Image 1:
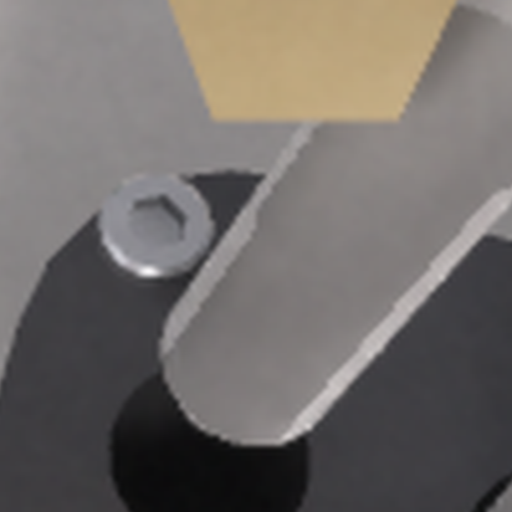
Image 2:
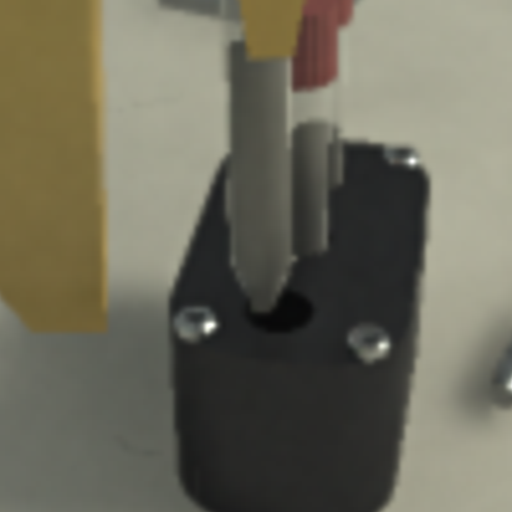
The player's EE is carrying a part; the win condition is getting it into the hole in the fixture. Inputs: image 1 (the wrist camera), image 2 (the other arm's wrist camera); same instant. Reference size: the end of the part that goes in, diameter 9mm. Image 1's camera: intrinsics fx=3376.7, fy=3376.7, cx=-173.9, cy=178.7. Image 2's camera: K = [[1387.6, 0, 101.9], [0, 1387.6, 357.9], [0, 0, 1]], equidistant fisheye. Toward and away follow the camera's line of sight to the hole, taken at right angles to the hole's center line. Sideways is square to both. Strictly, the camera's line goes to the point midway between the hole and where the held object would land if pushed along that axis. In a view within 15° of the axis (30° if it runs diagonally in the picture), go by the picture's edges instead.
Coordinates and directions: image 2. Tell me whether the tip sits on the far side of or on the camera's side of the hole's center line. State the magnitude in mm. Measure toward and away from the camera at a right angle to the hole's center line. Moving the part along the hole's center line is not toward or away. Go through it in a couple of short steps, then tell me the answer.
Image 2: tip at (262, 308), hole at (278, 310)
Image 1: tip at (209, 411), hole at (209, 457)
Let g be the gap along the axis, d the offset away from image 2's camera, and s the offset to the right in image 2
s ≈ -2.4 mm
In image 2 it looks 0.2 mm out along the axis: 0.78 g + 0.62 d = 0.2
In image 1 it looks -1.1 mm across the axis (right is positive): 0.93 d + 0.36 s = -1.1
Solving: g = 0.5 mm, d = -0.3 mm
Answer: camera's side, 0.3 mm
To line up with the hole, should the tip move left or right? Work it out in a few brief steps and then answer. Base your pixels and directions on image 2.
Tip at (262, 308), hole at (278, 310)
Gap along the axis ≈ 0.5 mm
Pushed straight in, it lands at (262, 311)
Its miss has a component of 16.1 px left
Scale that way ≈ 6.83 px/mm
Offset = 16.1 / 6.83 = 2.4 mm
Answer: right
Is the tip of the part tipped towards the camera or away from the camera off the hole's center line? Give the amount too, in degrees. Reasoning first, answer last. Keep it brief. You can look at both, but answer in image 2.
If it were straight, the part would be seen about 52° from end-on
It's seen about 57° from end-on
Its back end leans 57 - 52 = 5° away from the camera, so its tip points towards the camera
Answer: towards, 5 deg
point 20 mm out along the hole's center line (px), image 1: (277, 322)
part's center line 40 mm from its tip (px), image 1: (454, 99)
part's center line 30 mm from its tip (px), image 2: (258, 122)
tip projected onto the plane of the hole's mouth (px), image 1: (207, 414)
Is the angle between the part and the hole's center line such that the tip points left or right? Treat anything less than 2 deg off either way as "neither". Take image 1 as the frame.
left
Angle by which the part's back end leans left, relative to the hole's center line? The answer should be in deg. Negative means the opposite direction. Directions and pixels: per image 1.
-5
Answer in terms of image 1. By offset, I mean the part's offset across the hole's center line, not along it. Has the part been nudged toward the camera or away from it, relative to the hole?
Away from it
